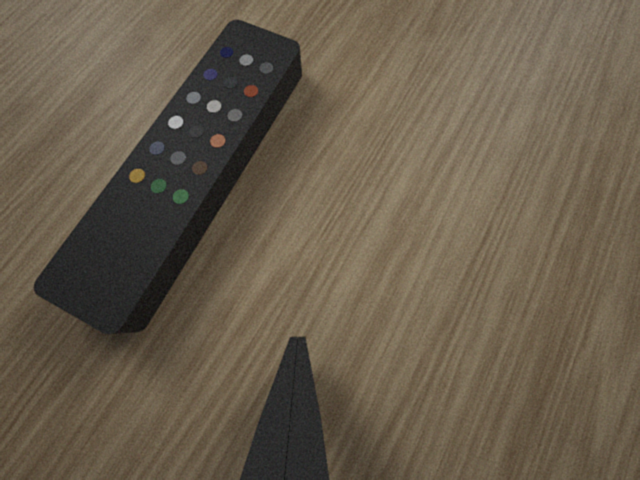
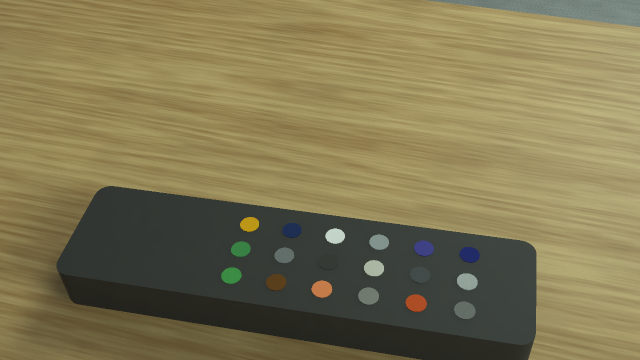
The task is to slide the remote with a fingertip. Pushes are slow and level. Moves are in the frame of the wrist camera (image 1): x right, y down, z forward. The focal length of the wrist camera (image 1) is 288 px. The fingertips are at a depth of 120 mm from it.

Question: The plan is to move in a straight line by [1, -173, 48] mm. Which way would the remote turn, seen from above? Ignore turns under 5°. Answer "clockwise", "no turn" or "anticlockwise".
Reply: no turn
